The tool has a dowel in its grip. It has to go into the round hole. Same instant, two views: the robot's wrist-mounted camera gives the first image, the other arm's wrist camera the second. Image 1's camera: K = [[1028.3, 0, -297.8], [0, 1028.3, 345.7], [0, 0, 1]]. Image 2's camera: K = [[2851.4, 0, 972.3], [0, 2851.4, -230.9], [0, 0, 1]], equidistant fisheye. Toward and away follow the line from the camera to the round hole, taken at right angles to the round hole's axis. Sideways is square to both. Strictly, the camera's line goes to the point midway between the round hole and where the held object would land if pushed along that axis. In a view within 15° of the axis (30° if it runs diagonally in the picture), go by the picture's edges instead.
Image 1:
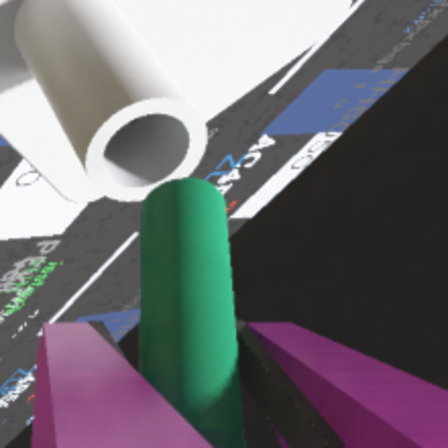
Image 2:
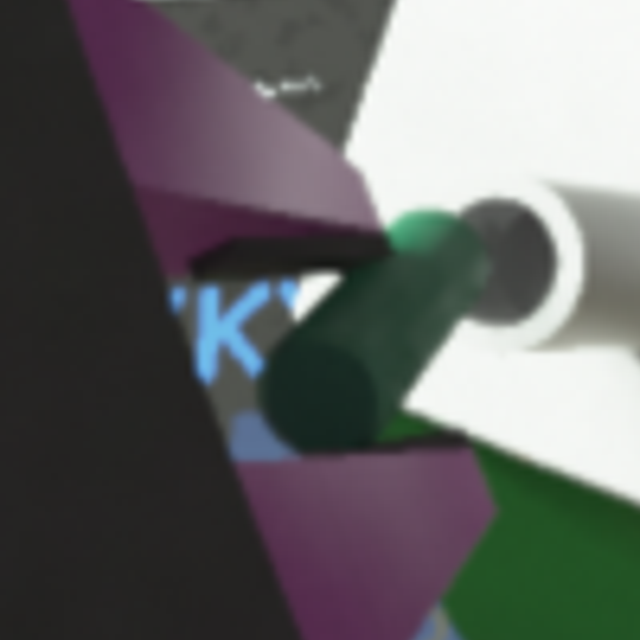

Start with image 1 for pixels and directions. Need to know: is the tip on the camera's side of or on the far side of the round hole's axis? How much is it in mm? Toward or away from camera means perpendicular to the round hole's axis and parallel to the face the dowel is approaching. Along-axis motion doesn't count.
camera's side, 0.4 mm

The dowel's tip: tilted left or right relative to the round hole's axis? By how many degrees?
right, 16.2 deg

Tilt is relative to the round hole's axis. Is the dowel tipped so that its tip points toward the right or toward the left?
Its tip points toward the right.

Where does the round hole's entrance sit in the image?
[145, 151]

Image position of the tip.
[182, 205]

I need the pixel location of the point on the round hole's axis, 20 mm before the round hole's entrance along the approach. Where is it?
[191, 222]

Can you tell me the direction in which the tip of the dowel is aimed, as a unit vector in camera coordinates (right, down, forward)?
[0.29, -0.69, 0.67]

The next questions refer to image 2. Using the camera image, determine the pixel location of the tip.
[432, 262]

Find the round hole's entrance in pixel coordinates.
[496, 262]

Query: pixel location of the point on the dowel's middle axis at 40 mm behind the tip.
[346, 367]

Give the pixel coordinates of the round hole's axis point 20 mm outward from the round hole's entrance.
[421, 259]

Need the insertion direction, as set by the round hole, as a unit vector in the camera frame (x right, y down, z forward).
[0.20, 0.18, 0.96]

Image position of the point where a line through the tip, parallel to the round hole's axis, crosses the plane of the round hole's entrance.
[493, 264]

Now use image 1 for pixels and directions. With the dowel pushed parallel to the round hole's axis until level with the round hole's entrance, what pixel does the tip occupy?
[146, 149]
